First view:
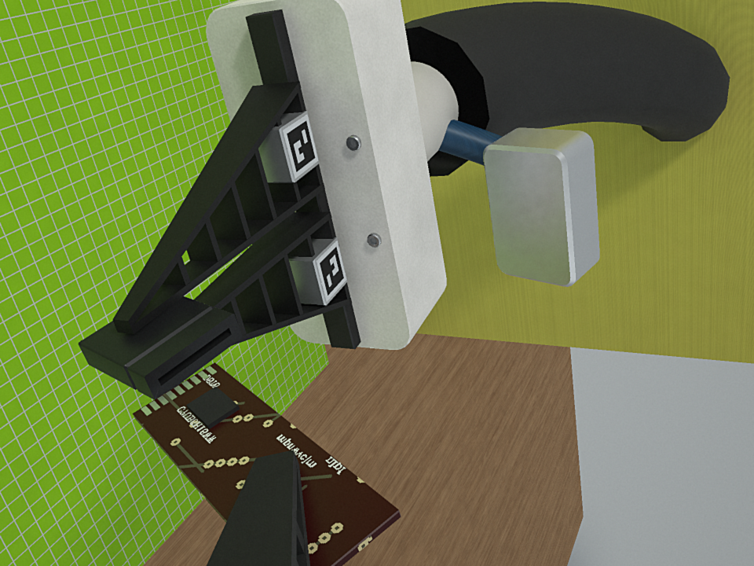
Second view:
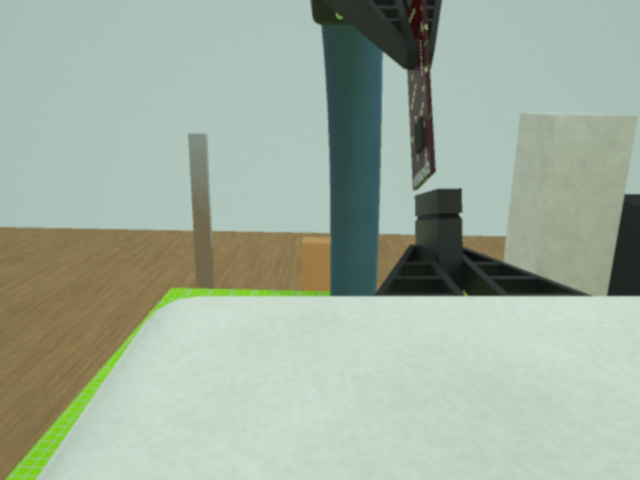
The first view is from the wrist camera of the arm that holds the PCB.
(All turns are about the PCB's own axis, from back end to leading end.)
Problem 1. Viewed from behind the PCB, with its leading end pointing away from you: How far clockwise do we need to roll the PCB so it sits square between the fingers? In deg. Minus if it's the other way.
2
